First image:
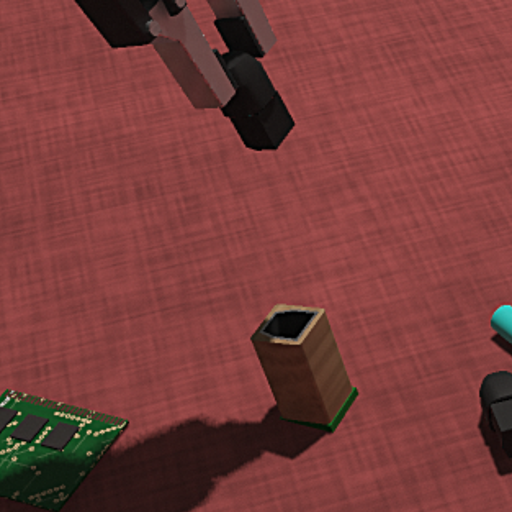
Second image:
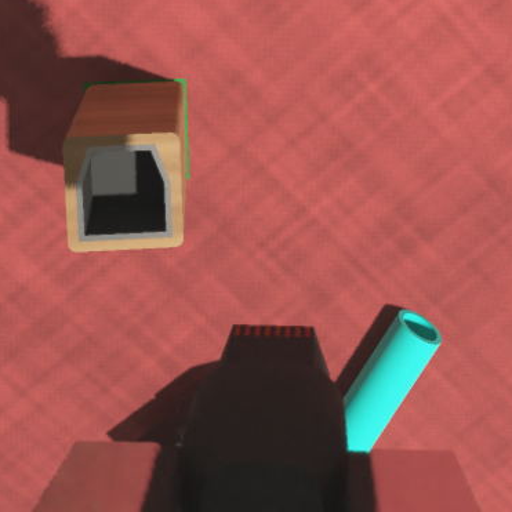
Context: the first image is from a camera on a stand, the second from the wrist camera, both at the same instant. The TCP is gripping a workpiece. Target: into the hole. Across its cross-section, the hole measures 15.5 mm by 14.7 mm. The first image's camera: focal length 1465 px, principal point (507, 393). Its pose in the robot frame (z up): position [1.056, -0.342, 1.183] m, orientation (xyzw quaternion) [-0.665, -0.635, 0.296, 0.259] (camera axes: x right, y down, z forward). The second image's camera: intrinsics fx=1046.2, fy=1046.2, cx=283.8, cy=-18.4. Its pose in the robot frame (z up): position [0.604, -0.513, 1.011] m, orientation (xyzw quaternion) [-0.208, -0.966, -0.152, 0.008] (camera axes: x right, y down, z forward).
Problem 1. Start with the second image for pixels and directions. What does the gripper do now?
Swing the workpiece's rear end 5.9° right and 6.6° away from the camera, pivoting on its leading end. Turn it 2.5° counterclockwise, as seen from its rear end. Shift the workpiece 22.7 mm left and 0.6 mm toward the camera. Then slide it straight in.
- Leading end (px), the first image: (269, 138)
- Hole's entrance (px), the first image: (287, 324)
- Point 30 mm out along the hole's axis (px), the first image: (262, 257)
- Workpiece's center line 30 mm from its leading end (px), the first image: (229, 65)
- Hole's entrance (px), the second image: (123, 192)
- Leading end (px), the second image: (272, 384)
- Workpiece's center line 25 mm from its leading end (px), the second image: (264, 489)
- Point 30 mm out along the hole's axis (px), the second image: (108, 260)
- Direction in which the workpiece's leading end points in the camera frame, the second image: [0.02, -0.03, 1.00]
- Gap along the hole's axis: 64.1 mm
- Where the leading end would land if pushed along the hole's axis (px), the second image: (249, 199)
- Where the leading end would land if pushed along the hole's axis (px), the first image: (321, 286)
